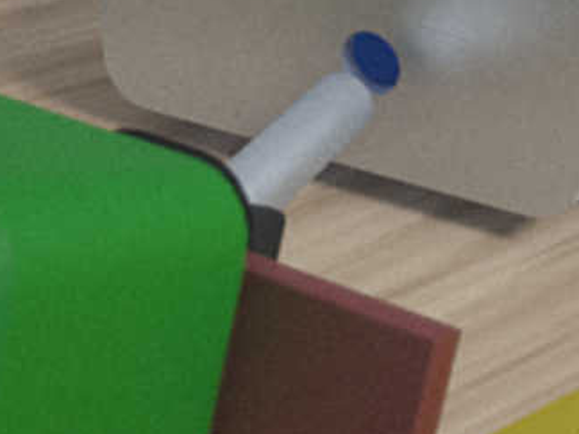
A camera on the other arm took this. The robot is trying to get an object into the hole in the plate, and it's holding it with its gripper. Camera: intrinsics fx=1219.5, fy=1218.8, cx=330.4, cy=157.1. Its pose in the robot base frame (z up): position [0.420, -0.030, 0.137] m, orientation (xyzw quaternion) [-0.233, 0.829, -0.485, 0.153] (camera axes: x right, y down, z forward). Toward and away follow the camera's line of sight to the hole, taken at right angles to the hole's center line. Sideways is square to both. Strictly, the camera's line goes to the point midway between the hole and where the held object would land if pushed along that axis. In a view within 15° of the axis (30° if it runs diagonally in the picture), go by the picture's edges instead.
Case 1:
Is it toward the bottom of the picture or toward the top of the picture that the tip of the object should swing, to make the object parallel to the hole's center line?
down
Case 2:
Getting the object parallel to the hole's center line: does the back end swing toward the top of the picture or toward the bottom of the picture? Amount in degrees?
up, 4°
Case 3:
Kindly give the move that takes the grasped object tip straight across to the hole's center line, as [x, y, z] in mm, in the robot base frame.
[1.9, 0.0, 2.4]
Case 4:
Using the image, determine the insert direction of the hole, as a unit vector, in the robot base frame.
[0.00, -1.00, 0.00]
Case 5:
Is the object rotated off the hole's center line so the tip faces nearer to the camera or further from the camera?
further
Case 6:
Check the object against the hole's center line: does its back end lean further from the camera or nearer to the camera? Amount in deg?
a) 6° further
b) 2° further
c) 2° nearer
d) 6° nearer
d
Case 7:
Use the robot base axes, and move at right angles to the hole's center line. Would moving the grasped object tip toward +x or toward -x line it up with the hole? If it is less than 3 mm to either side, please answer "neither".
neither
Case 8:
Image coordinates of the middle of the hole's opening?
(370, 63)
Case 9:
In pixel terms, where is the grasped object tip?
(347, 99)
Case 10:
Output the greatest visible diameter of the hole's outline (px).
69 px
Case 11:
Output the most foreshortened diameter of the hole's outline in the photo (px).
53 px
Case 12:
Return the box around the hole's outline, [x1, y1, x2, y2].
[341, 31, 399, 94]
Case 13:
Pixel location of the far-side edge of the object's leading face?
(332, 110)
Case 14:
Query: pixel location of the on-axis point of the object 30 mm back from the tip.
(276, 165)
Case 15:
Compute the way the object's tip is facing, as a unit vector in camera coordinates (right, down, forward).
[0.43, -0.43, 0.79]
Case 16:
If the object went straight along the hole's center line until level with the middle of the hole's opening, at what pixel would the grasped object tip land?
(378, 76)
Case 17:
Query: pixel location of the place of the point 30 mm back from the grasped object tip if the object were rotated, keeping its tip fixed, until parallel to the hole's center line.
(259, 163)
